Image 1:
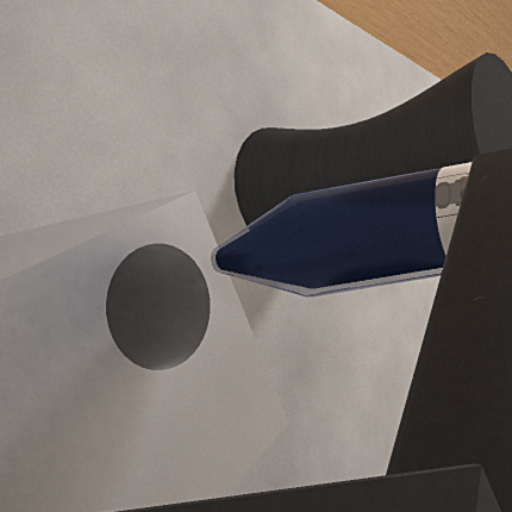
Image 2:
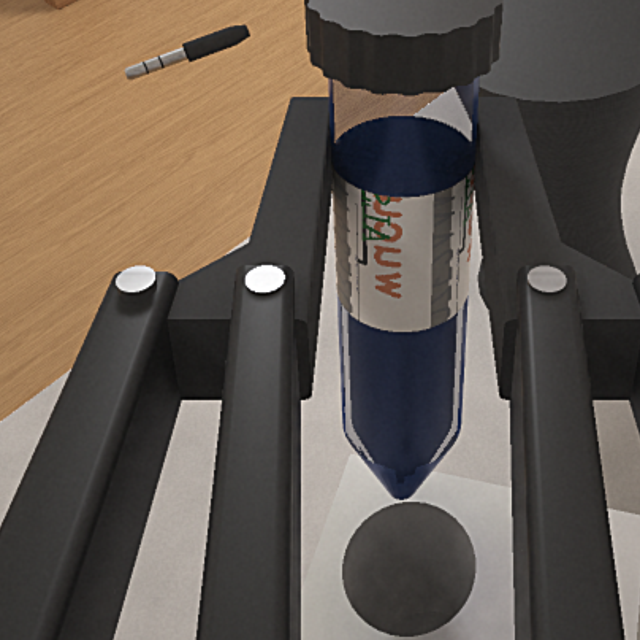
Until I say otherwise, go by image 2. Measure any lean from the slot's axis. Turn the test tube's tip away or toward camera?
away

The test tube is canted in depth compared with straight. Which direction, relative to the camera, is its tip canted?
Toward the camera

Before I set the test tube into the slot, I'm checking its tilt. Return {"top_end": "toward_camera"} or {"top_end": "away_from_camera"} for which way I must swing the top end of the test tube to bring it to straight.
{"top_end": "toward_camera"}

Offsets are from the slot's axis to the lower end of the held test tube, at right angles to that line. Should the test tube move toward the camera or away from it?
toward

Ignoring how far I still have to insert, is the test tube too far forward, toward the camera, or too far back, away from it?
It's too far back.

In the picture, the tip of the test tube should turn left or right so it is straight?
right

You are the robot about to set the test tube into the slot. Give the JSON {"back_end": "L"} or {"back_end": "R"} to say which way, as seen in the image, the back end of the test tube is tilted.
{"back_end": "R"}
